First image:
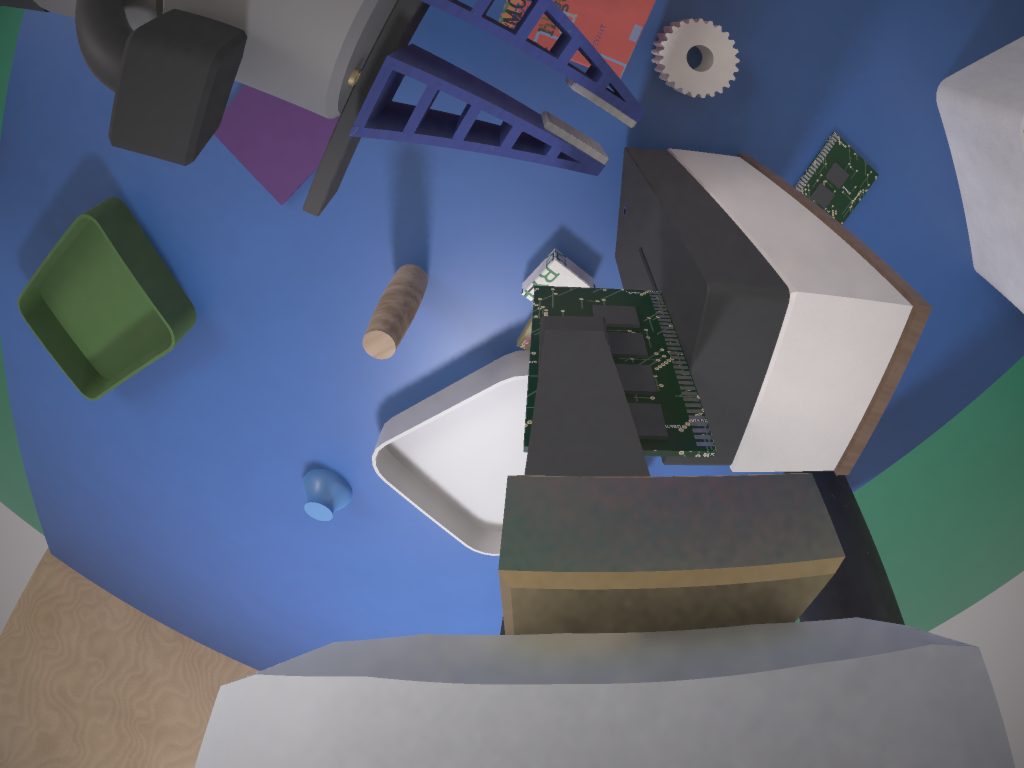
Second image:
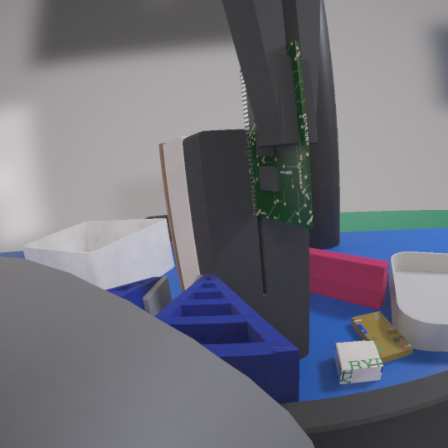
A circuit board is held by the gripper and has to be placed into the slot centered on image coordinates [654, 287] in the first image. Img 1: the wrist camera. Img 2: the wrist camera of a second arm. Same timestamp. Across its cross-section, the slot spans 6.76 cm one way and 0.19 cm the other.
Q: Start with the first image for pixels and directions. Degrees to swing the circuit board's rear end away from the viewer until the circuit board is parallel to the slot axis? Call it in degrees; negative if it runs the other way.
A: 0.0
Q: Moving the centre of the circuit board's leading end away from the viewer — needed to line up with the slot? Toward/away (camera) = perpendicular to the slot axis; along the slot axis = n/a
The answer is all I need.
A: yes
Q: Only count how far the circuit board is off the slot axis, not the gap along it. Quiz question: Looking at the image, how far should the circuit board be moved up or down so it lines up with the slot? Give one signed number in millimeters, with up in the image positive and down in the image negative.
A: +19 mm
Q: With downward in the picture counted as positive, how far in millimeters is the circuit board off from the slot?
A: +19 mm
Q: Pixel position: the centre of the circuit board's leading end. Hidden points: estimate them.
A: (684, 356)
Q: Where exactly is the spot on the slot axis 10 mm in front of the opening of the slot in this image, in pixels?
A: (624, 285)
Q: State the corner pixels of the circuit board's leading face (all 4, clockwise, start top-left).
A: (661, 293), (715, 446), (713, 452), (661, 297)
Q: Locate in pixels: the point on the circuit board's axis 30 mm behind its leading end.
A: (564, 352)
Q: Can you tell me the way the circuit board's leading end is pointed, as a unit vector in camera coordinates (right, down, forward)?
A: [1.00, 0.04, -0.06]
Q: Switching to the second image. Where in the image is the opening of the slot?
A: (260, 232)
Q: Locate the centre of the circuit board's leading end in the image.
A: (247, 141)
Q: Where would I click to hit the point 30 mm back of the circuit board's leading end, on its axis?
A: (290, 134)
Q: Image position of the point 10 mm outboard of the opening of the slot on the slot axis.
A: (272, 236)
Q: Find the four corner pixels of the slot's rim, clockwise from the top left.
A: (253, 163), (256, 163), (266, 292), (263, 293)
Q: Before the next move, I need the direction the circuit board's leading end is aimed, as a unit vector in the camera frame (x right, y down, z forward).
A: [-0.55, -0.22, 0.80]
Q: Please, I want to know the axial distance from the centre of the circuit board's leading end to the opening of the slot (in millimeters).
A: 0 mm
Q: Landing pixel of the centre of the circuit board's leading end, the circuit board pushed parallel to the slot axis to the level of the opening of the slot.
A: (247, 141)
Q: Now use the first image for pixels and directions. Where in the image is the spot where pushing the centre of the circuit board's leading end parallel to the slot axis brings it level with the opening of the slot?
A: (684, 356)
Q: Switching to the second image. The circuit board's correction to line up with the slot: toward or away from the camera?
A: Away
